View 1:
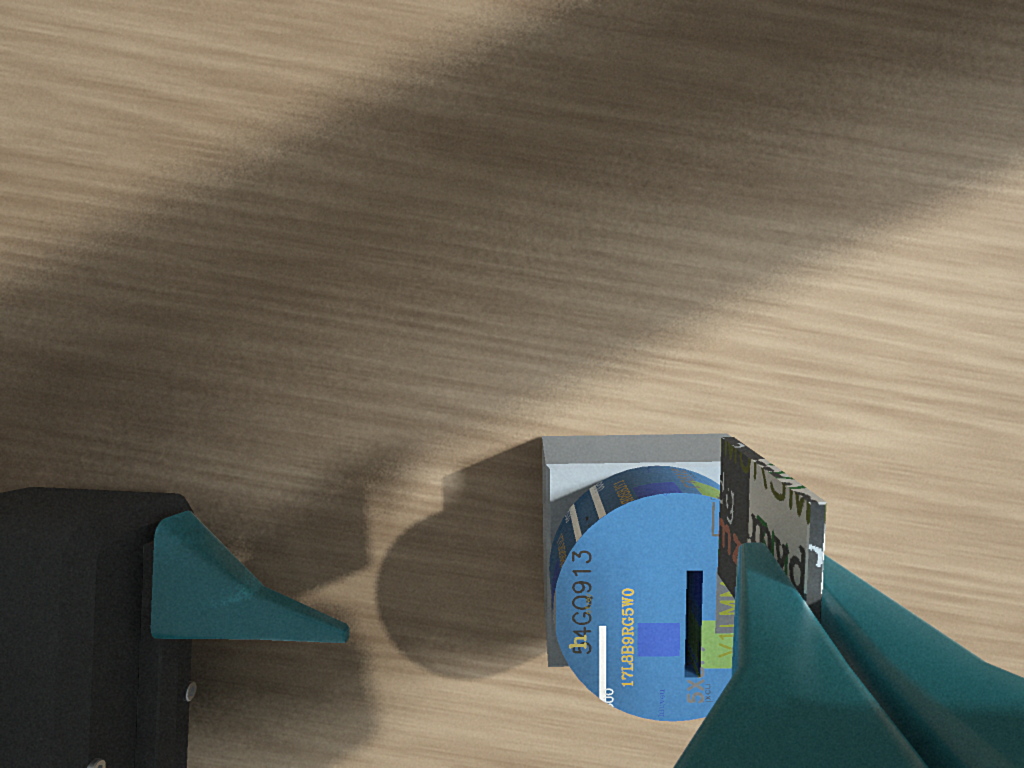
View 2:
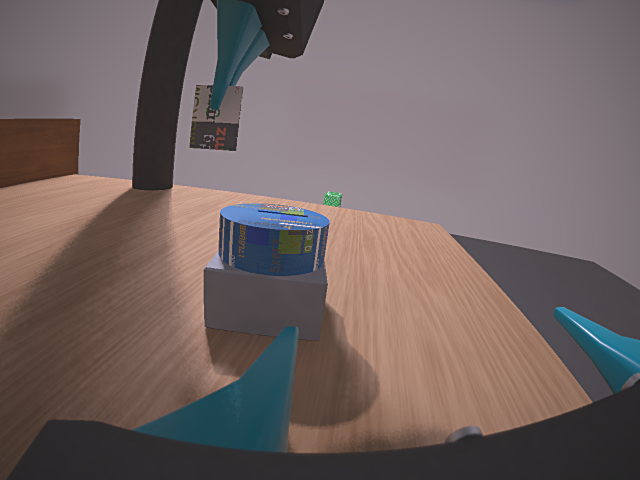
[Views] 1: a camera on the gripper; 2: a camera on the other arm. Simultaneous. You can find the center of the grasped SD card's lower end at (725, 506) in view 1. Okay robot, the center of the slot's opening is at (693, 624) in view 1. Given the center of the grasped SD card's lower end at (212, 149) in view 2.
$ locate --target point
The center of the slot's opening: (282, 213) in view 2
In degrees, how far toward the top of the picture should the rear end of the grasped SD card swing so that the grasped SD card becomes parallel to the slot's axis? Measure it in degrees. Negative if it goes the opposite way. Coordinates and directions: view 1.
0.0
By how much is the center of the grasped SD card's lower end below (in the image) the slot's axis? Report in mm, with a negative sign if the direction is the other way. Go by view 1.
-38.0
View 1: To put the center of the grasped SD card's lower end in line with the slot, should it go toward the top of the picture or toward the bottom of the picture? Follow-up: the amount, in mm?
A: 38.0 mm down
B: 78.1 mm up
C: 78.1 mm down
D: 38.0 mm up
A
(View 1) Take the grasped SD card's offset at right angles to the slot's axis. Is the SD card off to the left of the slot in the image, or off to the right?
It's off to the left.
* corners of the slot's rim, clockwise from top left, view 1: (686, 570), (703, 570), (700, 677), (684, 677)
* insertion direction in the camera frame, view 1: [0.02, -0.14, 0.99]
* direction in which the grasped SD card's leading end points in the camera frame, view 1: [0.02, -0.14, 0.99]
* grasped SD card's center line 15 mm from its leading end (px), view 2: (215, 119)
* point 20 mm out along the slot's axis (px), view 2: (287, 174)
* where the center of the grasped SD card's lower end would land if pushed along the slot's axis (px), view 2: (208, 207)
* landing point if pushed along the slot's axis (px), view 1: (681, 459)
